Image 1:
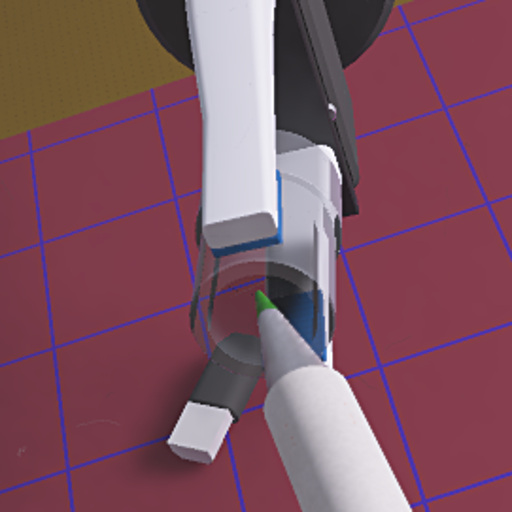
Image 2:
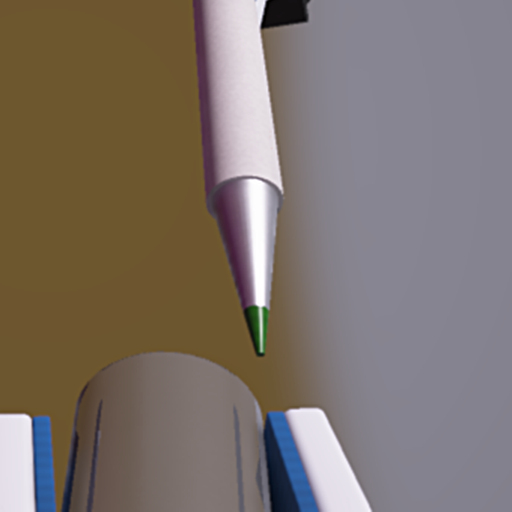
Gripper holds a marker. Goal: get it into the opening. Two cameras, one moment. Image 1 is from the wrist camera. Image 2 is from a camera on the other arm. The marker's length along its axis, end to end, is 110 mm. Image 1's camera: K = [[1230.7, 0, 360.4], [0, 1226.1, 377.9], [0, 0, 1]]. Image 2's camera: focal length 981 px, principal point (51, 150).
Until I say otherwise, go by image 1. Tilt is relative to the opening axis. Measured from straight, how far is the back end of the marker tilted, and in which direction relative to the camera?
2°, toward the camera
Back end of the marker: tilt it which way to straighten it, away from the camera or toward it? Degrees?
Away from the camera, 2°
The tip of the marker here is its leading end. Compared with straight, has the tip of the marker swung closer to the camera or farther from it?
farther
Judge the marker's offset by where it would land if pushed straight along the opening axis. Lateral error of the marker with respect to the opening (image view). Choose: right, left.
Left
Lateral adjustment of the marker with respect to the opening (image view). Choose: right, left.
Right
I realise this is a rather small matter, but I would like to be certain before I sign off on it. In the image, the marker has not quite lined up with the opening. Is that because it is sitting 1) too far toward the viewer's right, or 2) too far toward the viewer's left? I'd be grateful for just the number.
2
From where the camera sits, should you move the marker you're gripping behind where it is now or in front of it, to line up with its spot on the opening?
Behind
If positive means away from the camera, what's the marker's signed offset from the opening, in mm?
-13.8 mm
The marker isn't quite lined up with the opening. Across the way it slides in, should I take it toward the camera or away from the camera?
away
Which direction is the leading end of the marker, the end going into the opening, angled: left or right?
left
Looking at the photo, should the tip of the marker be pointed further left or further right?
It should be pointed further right.
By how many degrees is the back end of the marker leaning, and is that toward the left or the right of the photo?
16°, toward the right.
